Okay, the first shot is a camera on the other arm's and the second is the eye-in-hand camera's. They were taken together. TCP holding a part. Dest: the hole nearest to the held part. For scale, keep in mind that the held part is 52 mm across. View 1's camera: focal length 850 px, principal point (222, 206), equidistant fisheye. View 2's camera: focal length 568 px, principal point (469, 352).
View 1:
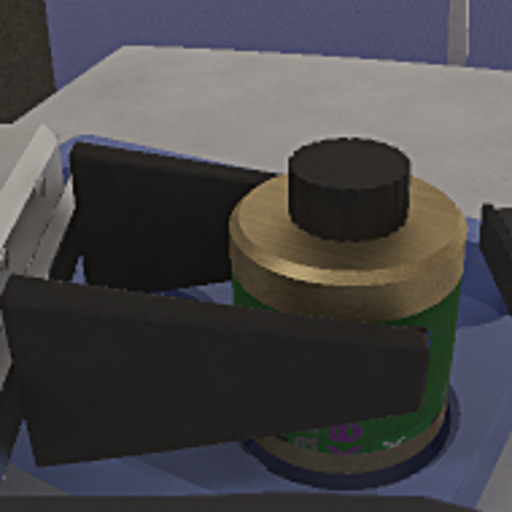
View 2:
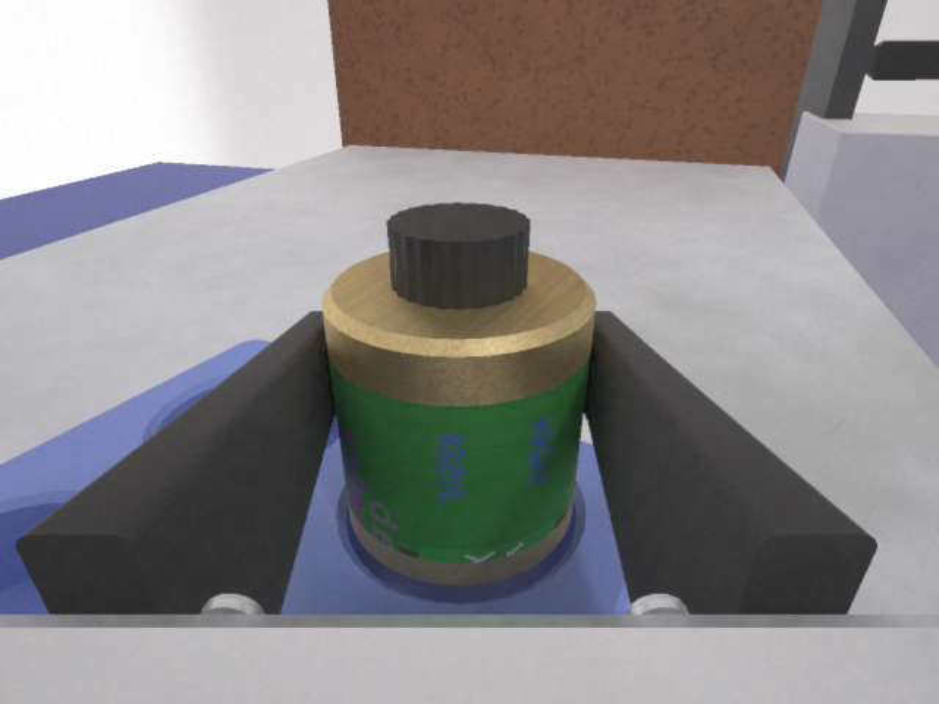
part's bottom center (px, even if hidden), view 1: (342, 405)
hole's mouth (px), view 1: (344, 406)
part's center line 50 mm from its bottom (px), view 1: (348, 233)
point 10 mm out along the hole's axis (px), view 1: (345, 375)
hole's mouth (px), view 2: (461, 498)
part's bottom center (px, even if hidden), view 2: (461, 499)
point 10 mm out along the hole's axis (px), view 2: (461, 466)
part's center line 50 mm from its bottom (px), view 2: (459, 307)
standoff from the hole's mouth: 0 mm
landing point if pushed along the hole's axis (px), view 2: (461, 500)
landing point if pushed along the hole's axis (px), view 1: (342, 406)
